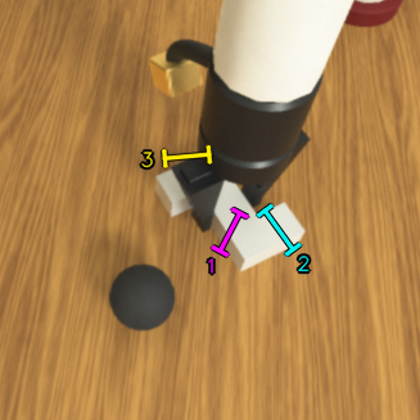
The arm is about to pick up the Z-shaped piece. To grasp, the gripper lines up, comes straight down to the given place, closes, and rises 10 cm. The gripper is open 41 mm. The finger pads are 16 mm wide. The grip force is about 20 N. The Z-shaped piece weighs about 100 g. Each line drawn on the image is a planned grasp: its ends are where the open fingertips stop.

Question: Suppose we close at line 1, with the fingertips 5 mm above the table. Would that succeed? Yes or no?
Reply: No
